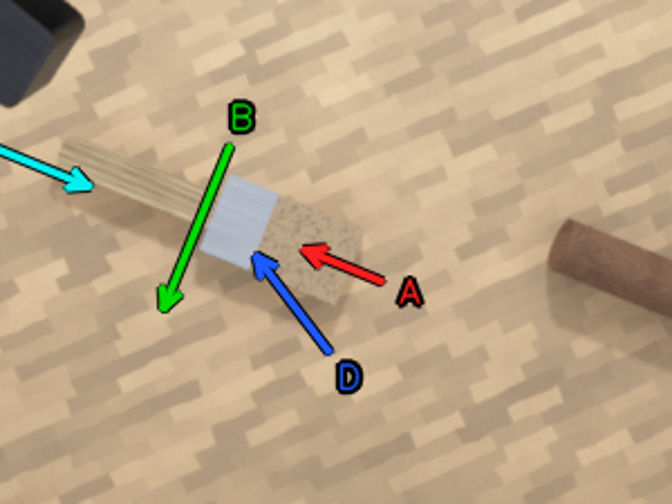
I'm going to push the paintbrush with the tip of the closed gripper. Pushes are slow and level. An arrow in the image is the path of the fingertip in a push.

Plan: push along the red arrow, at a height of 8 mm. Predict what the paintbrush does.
It slides along with almost no turn.
